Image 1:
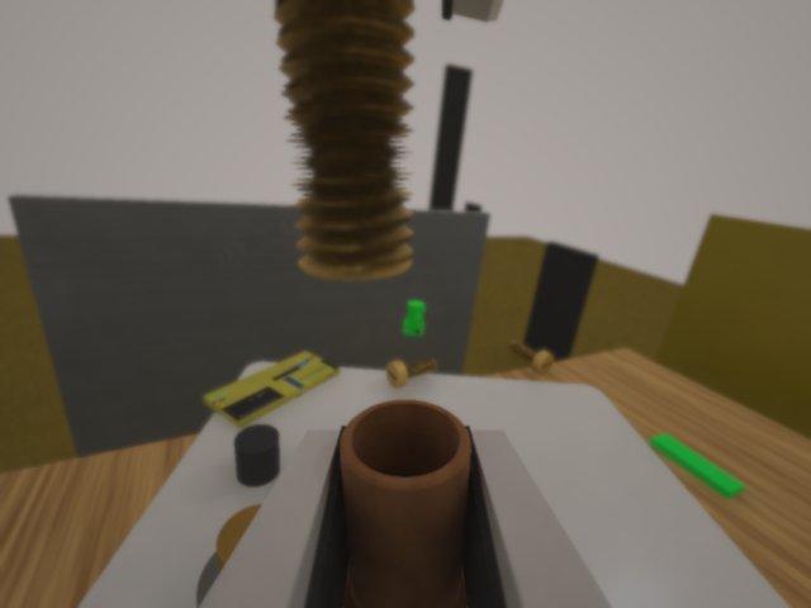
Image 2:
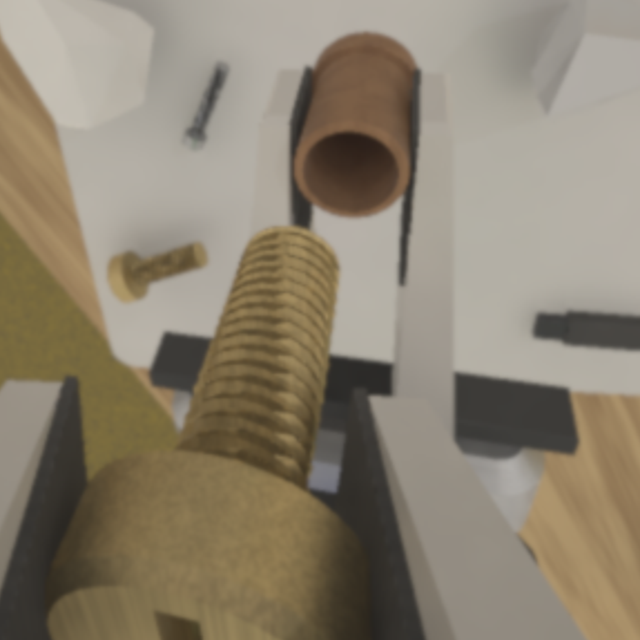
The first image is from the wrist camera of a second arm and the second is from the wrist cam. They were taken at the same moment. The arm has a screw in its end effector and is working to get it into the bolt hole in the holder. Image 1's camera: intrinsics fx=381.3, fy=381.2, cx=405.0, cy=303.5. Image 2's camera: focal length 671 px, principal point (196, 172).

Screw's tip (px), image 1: (356, 265)
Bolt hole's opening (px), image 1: (405, 435)
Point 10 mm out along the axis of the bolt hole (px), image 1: (405, 364)
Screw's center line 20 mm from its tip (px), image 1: (346, 42)
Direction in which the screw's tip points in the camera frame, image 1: [0.00, 0.94, 0.35]
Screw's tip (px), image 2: (290, 263)
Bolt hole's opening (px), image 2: (349, 173)
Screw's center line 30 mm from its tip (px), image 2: (235, 491)
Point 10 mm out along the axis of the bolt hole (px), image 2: (343, 212)
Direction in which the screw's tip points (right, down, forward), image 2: [0.27, -0.52, 0.81]
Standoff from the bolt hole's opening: 22 mm
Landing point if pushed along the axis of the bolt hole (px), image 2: (313, 169)
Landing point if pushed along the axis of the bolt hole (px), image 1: (364, 434)
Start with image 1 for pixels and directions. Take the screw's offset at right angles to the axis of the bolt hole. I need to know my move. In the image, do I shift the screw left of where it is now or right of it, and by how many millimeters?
Right of it, 5 mm
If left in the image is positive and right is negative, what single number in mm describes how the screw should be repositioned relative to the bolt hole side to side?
-5 mm
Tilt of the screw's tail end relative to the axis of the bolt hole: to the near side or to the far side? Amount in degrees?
0 degrees
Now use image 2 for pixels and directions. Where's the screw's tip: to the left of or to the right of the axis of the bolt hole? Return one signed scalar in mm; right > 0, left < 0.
-5
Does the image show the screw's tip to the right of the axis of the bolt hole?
No
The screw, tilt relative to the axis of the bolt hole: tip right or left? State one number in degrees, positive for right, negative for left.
0
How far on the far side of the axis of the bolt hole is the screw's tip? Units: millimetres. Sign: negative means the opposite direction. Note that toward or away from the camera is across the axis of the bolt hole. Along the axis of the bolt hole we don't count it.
1
